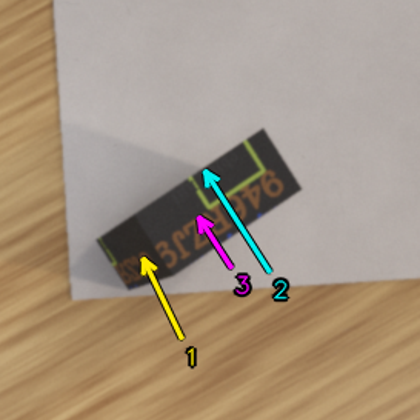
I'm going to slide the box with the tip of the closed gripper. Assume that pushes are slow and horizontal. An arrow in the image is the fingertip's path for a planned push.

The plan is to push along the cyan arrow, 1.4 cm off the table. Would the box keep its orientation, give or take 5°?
No.
